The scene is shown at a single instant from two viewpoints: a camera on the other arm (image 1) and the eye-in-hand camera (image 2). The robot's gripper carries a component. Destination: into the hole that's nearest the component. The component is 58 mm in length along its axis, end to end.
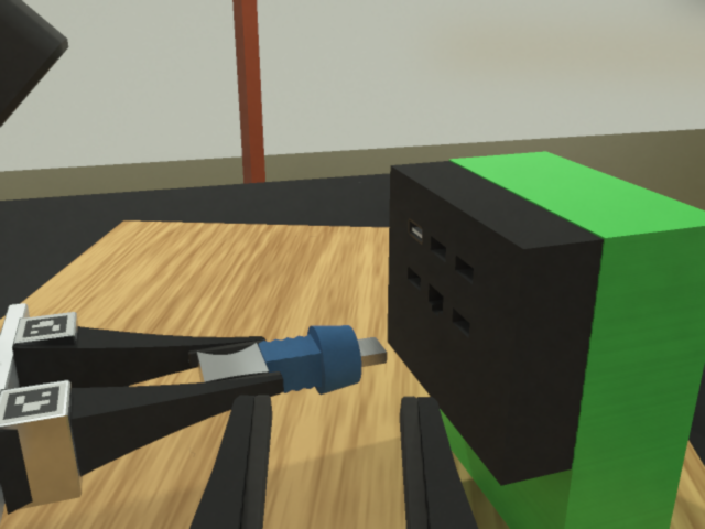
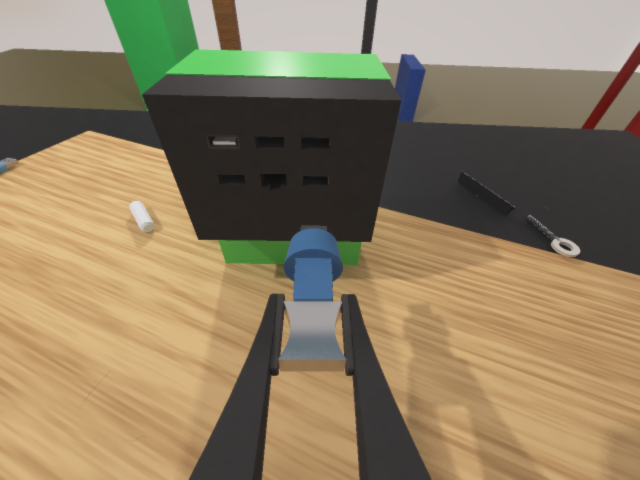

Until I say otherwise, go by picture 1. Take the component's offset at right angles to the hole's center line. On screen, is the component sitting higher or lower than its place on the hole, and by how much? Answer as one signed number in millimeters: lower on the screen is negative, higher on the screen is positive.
-5 mm

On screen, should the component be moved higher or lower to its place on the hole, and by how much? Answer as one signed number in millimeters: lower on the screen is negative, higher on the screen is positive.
+5 mm

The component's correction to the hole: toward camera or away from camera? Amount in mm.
Toward camera, 3 mm.

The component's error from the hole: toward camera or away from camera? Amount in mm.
Away from camera, 3 mm.

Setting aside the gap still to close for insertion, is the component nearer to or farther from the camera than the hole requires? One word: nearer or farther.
farther
